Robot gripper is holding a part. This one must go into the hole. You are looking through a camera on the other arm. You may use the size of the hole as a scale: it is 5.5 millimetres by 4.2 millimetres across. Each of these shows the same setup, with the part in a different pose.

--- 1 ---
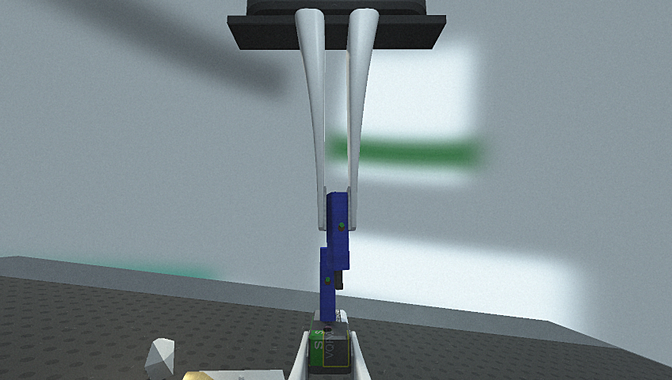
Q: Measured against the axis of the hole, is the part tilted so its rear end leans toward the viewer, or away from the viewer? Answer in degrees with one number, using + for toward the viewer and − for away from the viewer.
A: 0

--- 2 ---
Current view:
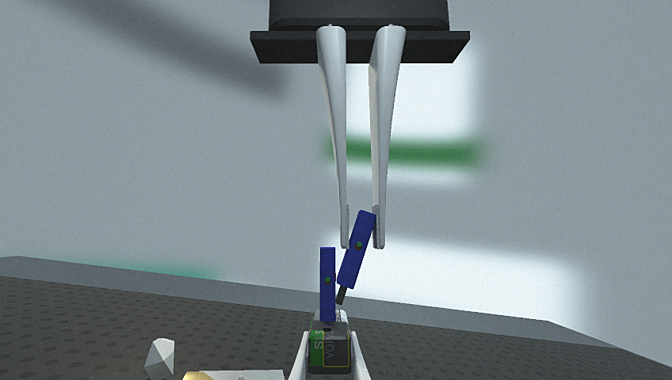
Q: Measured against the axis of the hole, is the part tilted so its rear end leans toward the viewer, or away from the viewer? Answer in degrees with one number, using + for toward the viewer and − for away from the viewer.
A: 1

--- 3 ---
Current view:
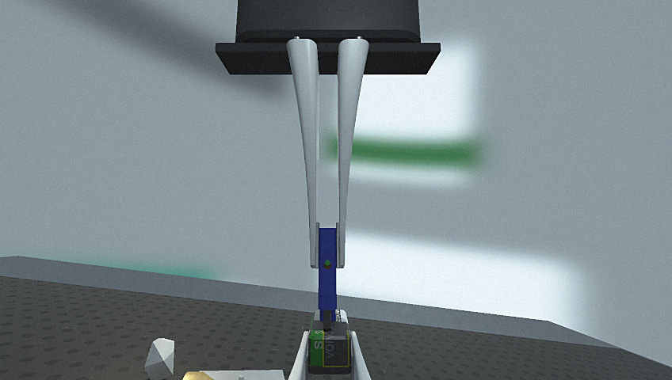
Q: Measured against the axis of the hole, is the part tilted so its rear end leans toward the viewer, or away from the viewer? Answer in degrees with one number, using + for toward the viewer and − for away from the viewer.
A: 0

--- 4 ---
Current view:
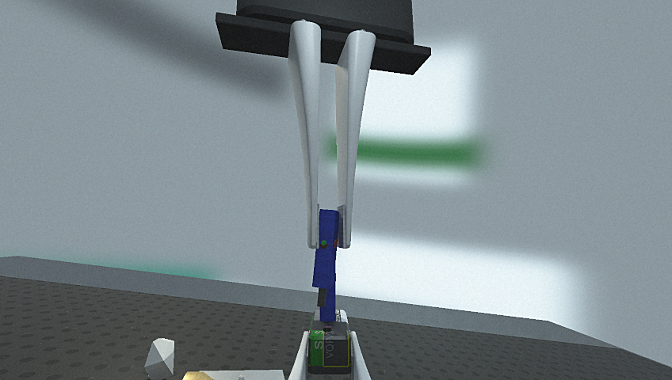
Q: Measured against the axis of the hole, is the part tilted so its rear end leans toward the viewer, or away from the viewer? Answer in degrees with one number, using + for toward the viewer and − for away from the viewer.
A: 0

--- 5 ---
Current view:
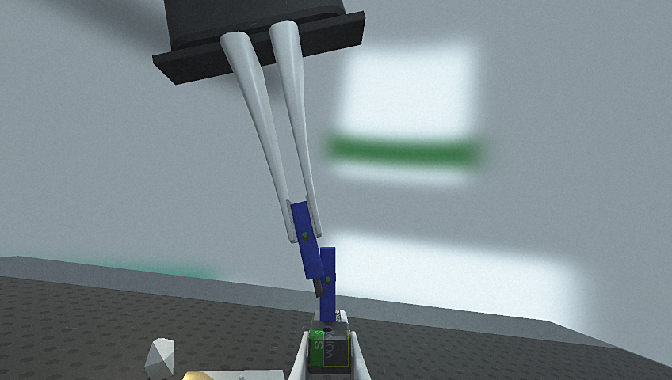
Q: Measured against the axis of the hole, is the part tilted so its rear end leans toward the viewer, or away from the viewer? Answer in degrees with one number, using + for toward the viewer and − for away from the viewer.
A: -1
